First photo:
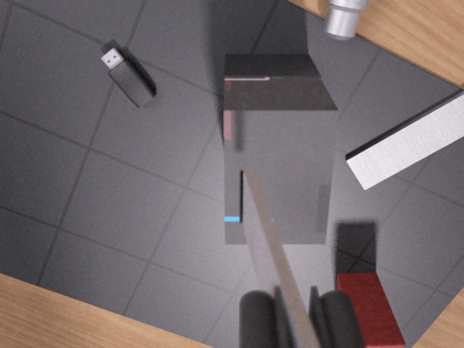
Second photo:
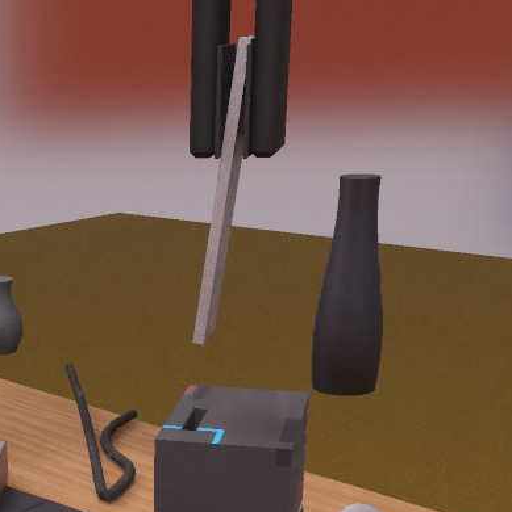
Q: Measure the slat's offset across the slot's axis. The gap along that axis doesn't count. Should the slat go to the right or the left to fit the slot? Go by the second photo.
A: It should go to the left.
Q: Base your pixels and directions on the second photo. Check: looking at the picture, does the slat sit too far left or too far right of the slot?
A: Too far right
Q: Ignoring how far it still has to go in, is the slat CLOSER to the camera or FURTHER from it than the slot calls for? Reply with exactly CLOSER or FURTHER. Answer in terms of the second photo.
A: FURTHER
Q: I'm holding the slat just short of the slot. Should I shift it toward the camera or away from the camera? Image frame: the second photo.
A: I should shift it toward the camera.
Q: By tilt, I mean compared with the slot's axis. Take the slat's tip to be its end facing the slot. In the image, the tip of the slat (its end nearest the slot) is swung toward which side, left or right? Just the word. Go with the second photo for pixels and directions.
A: left
